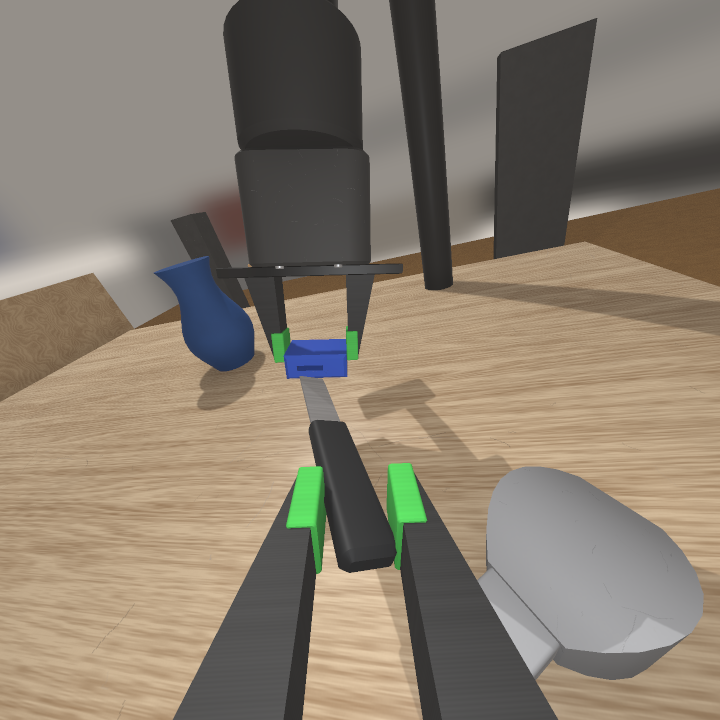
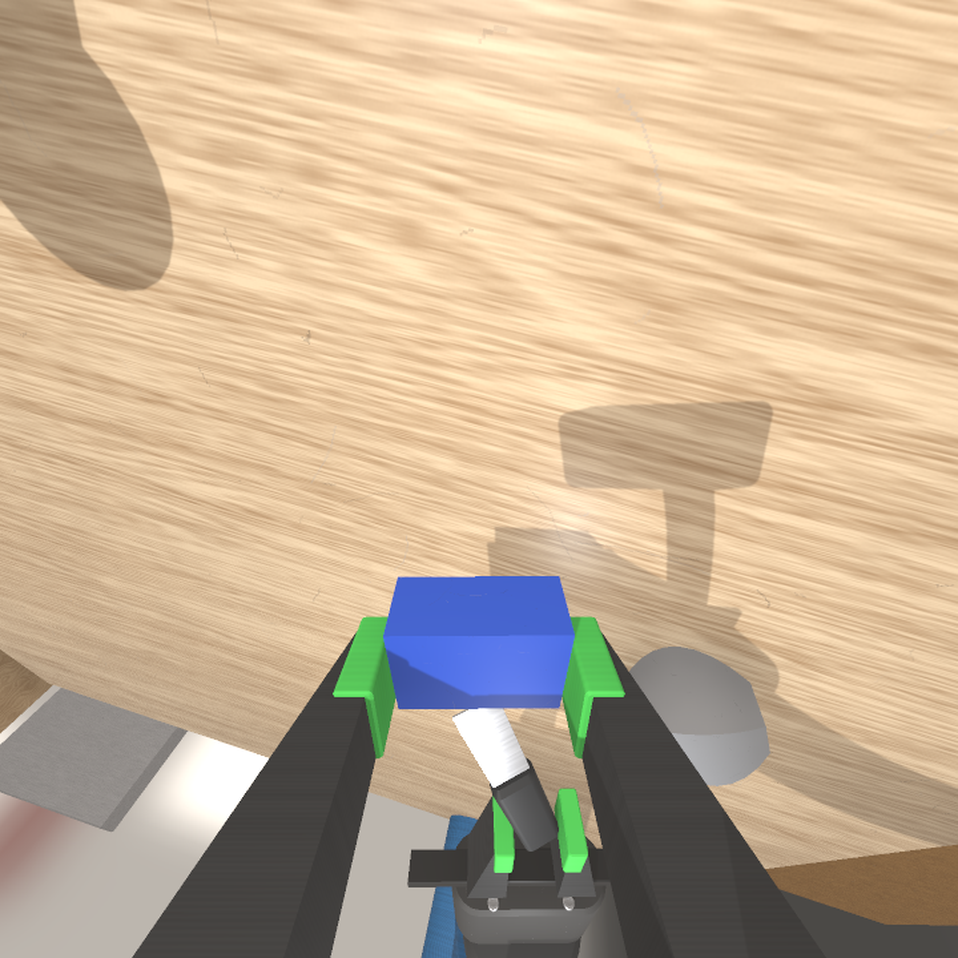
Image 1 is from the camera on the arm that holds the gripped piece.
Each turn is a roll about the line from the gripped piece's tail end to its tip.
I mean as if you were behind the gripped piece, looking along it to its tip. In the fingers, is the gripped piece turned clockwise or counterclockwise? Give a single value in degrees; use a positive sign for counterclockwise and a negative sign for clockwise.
-18
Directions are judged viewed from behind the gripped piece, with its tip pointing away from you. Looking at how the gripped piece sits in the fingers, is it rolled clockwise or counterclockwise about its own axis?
clockwise
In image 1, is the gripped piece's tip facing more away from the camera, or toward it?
away
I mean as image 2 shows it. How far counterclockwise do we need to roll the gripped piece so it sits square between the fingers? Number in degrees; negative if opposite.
-18
